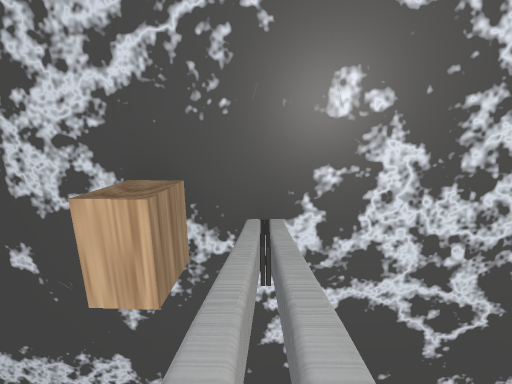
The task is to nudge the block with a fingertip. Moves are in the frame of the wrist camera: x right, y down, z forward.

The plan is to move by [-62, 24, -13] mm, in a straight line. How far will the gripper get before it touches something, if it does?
About 43 mm

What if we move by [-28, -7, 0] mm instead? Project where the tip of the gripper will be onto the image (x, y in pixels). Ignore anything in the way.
[221, 222]
